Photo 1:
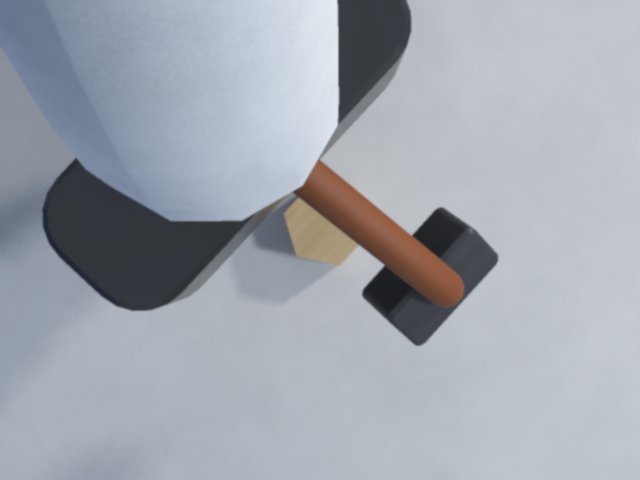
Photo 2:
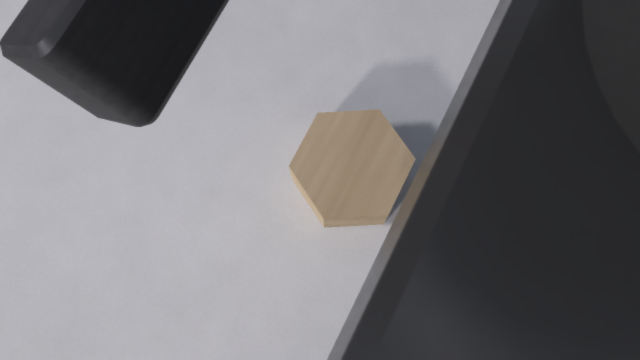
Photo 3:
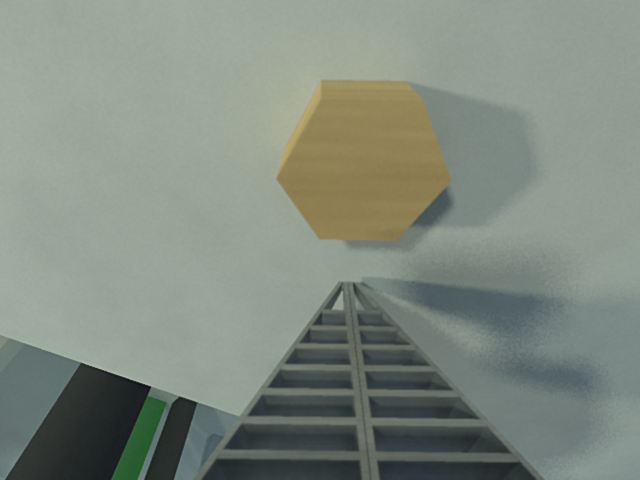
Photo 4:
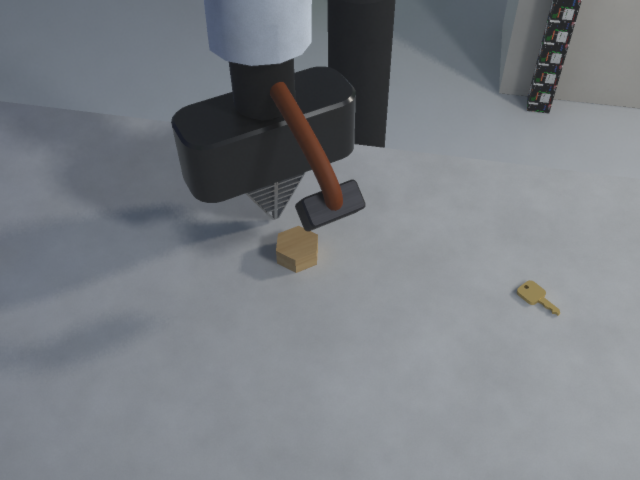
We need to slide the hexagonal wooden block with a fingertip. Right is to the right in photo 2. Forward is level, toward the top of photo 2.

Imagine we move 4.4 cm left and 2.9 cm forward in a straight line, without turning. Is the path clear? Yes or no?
No
